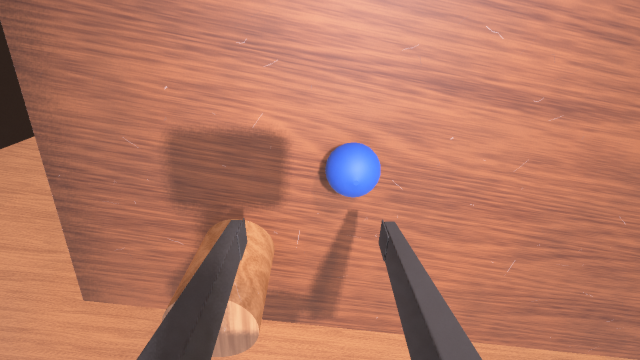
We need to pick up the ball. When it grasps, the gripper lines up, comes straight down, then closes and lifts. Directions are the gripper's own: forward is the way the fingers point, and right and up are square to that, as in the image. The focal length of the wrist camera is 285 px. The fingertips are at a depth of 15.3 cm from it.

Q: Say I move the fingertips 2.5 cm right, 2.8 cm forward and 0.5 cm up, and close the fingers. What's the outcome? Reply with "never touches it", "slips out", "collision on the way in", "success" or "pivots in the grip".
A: slips out

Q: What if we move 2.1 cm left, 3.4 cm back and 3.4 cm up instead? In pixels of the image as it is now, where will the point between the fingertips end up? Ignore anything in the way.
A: [258, 213]

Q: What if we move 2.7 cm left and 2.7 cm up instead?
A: [258, 186]

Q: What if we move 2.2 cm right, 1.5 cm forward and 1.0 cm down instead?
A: [350, 228]

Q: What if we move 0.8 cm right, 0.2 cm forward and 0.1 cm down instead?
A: [328, 229]
